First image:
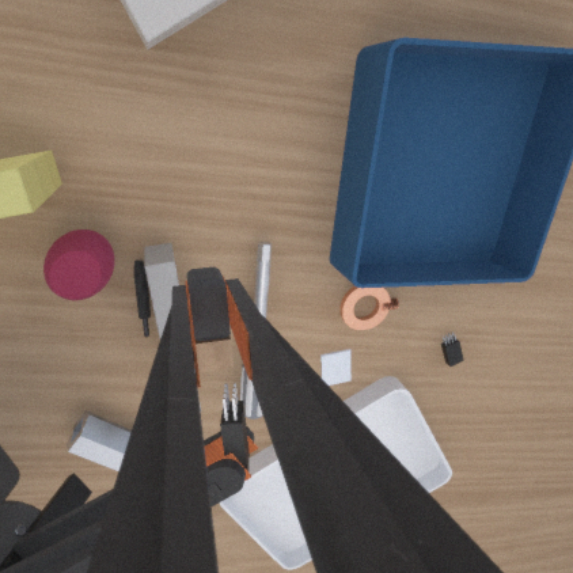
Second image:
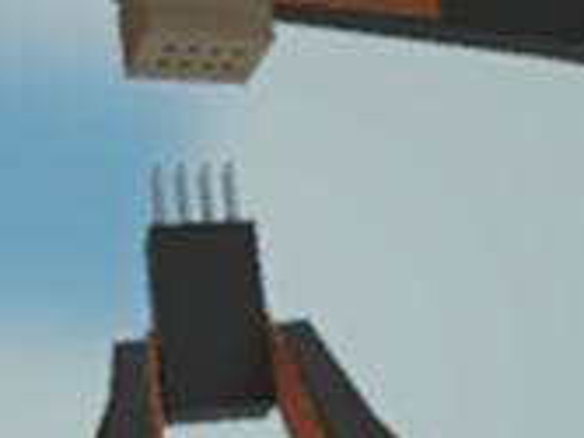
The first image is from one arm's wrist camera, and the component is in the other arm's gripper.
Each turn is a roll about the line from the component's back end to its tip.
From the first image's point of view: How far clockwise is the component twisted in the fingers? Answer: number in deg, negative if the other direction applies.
-8
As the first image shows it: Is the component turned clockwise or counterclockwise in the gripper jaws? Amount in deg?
counterclockwise, 8°
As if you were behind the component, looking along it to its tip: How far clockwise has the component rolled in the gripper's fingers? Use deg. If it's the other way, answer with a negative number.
8
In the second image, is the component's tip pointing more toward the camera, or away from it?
away
